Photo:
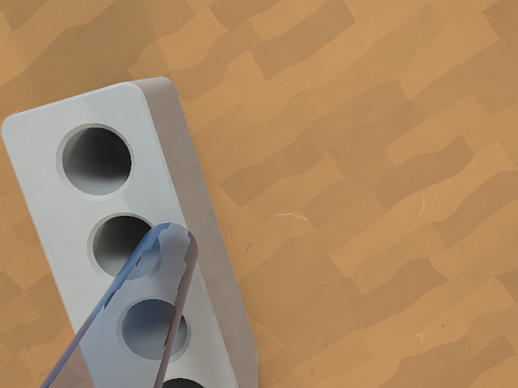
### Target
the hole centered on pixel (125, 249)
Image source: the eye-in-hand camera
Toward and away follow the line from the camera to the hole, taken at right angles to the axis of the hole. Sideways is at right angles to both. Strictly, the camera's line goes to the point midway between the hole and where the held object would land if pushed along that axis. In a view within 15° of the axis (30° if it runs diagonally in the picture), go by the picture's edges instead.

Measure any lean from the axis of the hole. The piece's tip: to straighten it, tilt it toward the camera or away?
Toward, by 4°.
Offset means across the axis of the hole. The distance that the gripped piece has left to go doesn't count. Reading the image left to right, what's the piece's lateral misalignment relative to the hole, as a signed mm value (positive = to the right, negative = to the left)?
+10 mm
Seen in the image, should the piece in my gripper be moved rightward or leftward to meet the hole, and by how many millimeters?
Leftward, 10 mm
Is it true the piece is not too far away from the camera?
Yes
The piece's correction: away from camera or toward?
Away from the camera.
